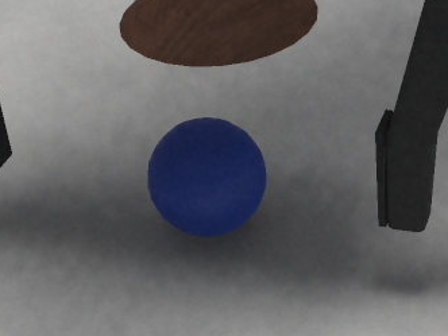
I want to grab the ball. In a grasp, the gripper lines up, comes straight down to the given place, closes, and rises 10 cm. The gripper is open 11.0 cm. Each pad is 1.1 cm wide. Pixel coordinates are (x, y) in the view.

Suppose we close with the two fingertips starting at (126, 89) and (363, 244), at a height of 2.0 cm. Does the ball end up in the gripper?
Yes.
